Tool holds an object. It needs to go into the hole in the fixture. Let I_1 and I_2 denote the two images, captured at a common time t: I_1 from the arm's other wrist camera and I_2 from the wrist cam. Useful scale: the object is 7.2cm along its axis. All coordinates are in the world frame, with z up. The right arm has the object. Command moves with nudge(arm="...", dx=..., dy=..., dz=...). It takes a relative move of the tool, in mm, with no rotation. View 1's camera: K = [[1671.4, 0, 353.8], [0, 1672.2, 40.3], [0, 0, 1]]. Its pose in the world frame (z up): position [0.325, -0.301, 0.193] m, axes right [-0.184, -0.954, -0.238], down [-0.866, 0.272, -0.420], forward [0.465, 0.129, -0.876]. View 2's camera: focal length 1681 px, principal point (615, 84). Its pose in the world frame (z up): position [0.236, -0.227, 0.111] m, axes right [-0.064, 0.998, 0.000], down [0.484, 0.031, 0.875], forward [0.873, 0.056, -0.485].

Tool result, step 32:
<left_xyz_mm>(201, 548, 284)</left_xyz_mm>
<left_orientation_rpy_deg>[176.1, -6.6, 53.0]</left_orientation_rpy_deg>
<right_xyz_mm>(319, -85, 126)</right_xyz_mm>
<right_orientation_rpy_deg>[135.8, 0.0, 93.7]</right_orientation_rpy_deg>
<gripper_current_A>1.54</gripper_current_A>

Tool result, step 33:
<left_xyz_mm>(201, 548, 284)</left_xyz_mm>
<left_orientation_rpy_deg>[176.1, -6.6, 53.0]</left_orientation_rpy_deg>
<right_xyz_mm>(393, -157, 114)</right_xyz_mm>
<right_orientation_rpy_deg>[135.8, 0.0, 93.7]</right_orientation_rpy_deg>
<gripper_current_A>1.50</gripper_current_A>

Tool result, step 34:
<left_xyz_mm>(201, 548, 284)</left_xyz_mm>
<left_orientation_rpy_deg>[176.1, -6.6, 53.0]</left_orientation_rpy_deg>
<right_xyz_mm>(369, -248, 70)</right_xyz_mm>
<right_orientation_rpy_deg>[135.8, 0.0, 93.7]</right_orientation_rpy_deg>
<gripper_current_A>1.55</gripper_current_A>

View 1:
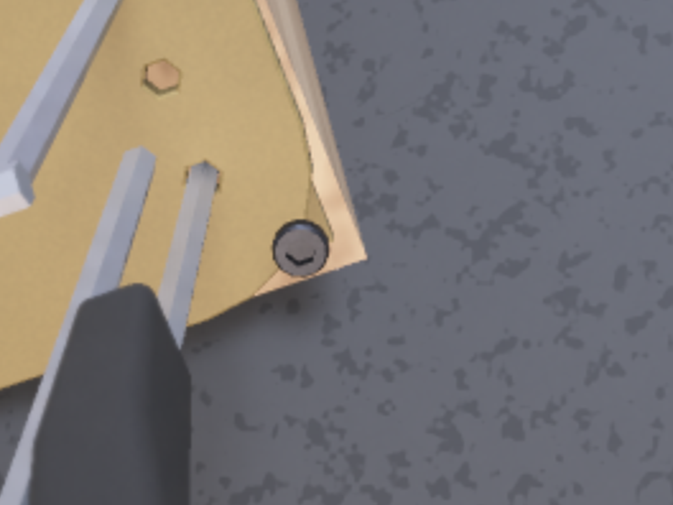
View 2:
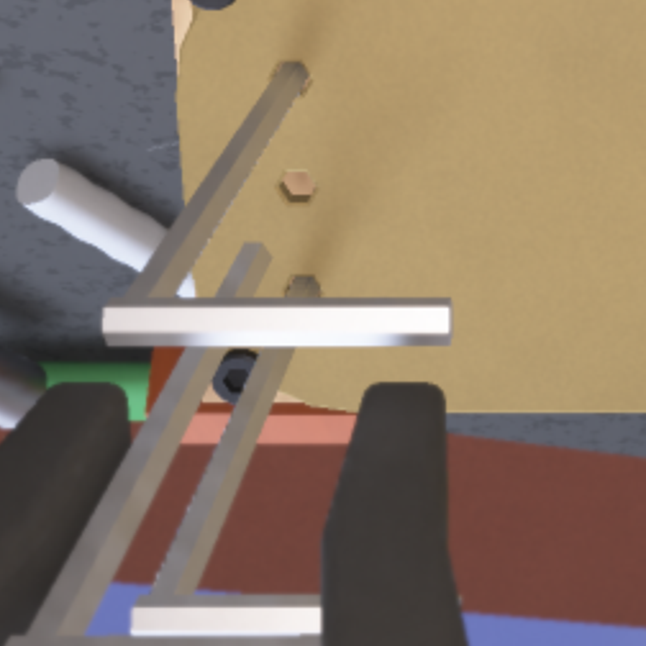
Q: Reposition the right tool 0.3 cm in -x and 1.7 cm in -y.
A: nudge(arm="right", dx=-3, dy=-17, dz=0)

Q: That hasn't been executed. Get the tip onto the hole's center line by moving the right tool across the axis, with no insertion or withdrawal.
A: nudge(arm="right", dx=1, dy=0, dz=1)

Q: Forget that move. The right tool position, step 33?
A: (393, -157, 114)
